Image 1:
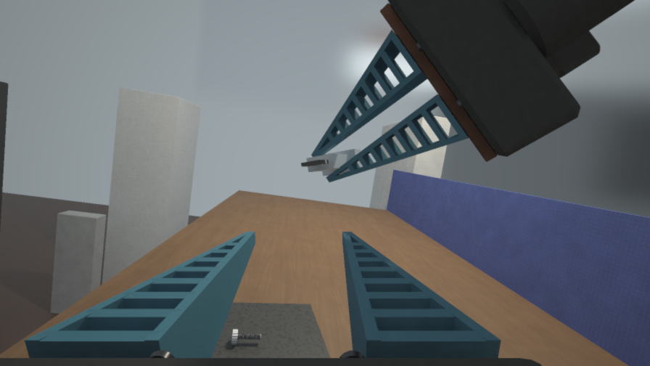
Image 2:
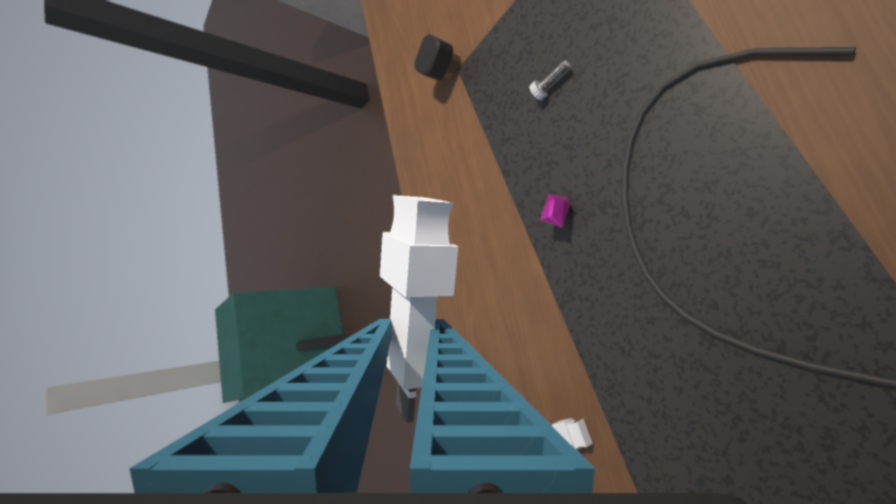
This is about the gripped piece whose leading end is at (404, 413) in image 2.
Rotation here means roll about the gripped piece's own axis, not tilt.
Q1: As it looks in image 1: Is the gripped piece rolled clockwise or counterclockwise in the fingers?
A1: Clockwise

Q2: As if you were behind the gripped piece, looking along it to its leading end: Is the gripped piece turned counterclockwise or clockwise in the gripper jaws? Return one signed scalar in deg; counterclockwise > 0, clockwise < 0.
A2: 25

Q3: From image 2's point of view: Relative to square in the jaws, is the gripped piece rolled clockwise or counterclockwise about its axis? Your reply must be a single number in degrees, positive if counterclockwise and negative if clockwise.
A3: 25

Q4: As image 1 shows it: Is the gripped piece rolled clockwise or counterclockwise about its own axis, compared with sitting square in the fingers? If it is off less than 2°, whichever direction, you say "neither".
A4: Clockwise
